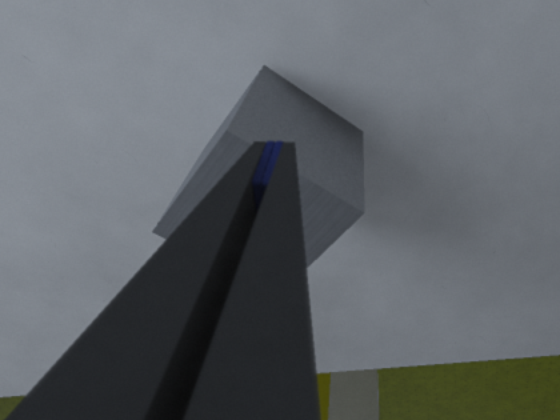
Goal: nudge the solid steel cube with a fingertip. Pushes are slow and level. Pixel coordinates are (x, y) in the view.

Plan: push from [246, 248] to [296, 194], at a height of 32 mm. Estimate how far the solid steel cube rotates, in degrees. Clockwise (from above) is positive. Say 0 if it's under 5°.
-39
